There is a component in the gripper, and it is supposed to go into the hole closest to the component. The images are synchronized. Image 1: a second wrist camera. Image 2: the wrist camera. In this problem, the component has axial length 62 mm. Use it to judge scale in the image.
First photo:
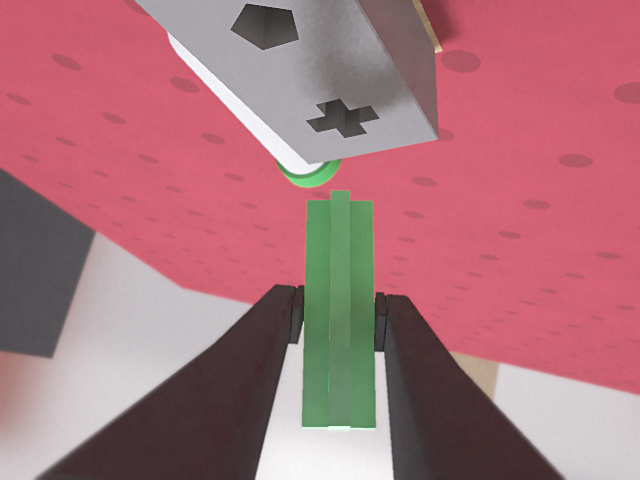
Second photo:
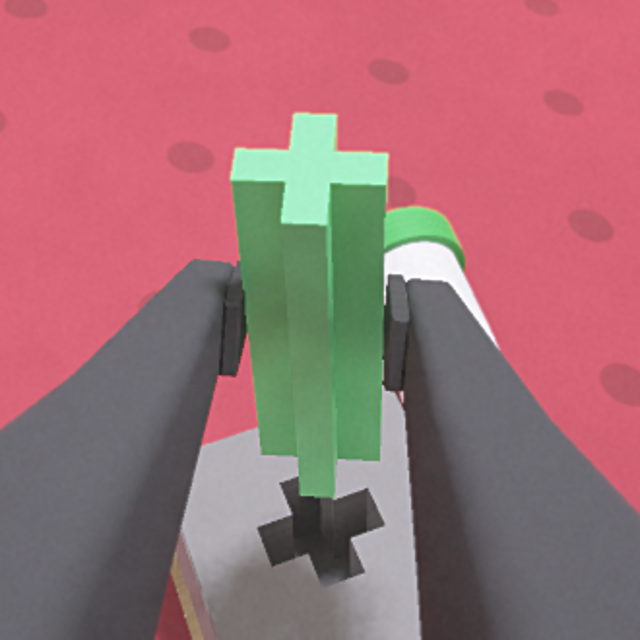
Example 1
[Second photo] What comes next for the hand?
Roll the component 26 degrees anticlockwise, as seen from its rear end. Then push it straight in.
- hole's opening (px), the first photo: (342, 119)
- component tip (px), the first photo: (339, 204)
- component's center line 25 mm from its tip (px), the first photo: (339, 287)
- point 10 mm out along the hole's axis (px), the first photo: (341, 148)
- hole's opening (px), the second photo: (321, 526)
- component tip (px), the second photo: (321, 443)
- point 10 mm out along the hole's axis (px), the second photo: (320, 497)
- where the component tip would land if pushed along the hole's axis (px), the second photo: (323, 530)
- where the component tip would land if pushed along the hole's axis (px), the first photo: (341, 118)

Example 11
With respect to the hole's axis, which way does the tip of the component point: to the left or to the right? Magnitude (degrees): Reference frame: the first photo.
1 degree left

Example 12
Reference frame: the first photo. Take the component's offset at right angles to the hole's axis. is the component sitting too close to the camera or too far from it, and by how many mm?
too close to the camera, 0.8 mm

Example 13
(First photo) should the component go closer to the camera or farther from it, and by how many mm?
farther from the camera, 0.8 mm
